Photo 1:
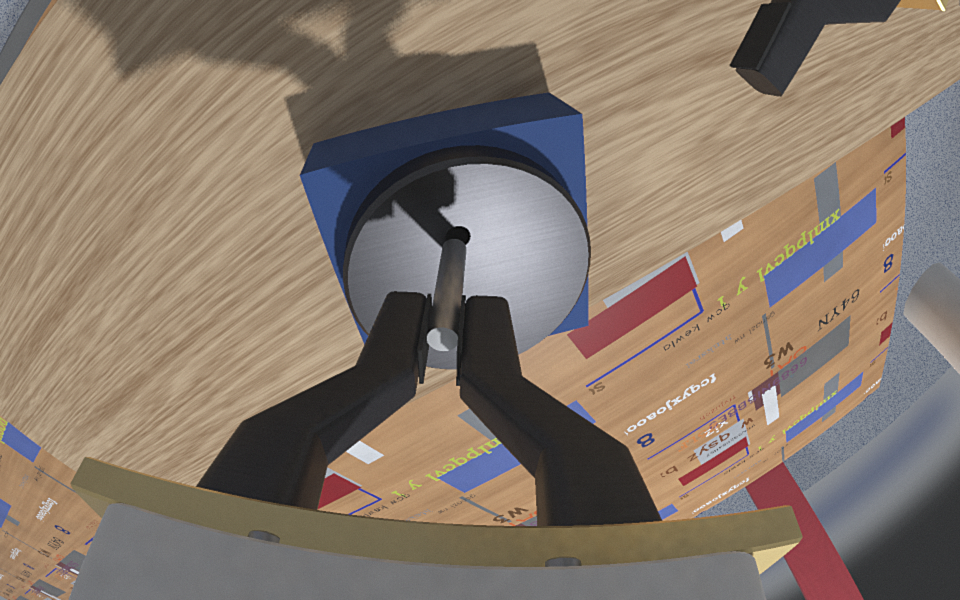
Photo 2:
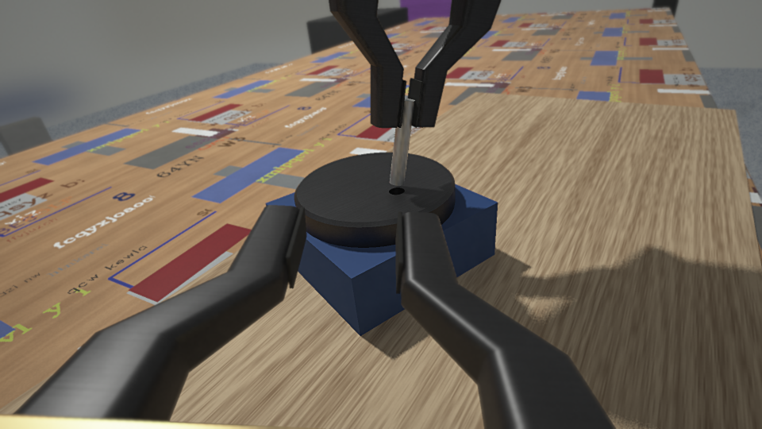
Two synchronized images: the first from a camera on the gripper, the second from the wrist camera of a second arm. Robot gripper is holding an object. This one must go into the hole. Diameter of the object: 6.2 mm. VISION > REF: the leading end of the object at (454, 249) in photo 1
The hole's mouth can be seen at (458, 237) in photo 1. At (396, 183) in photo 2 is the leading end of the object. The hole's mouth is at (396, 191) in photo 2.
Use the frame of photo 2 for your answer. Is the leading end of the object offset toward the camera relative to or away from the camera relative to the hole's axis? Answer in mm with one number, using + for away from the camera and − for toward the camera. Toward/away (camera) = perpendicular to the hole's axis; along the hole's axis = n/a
2
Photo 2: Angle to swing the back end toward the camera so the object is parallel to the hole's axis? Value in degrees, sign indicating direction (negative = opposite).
6
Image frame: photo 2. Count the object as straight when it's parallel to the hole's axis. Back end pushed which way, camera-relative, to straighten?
Toward the camera.
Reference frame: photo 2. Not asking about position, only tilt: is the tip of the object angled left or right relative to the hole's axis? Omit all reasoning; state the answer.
Left
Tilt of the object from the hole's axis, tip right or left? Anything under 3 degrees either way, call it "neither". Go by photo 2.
Left
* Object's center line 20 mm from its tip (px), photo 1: (448, 296)
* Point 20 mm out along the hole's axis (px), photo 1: (471, 280)
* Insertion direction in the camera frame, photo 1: [-0.19, -0.59, 0.79]
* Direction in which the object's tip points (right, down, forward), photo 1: [0.02, -0.60, 0.80]
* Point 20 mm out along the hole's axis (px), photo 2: (393, 145)
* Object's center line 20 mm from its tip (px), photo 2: (402, 135)
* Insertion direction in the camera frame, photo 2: [0.09, 0.86, 0.50]
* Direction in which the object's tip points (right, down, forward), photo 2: [-0.10, 0.90, 0.42]
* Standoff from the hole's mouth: 3 mm
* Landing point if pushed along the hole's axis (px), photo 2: (397, 188)
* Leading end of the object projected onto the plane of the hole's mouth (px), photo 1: (453, 244)
